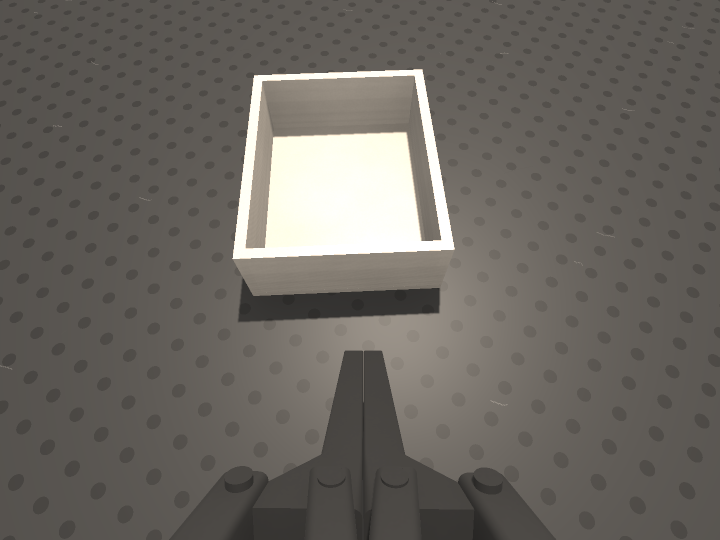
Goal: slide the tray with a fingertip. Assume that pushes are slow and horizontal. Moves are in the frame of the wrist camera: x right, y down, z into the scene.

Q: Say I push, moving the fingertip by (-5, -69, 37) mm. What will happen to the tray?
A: It slides along with almost no turn.

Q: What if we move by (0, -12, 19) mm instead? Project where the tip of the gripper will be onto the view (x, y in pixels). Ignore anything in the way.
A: (362, 337)

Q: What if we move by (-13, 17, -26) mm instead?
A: (313, 479)

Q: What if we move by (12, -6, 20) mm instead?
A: (395, 352)

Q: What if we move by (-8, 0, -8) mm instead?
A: (338, 391)
